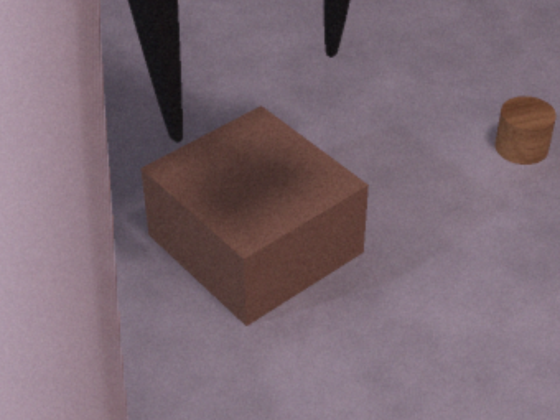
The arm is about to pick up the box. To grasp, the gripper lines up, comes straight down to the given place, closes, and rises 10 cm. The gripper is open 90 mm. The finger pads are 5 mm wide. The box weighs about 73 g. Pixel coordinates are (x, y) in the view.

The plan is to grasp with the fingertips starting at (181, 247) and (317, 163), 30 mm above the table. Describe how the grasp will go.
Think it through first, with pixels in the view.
Way in: clear.
The fingers overlap it by 17 mm from their tips.
Width at the pads: 76 mm
Once gripped, the pads press on it head-on.
Weight: about 73 g
Center of mass: (254, 211), 0 mm horizontally from the middle of where it's gripped
The pads can hold that.
Answer: It's held firmly, and lifts cleanly.
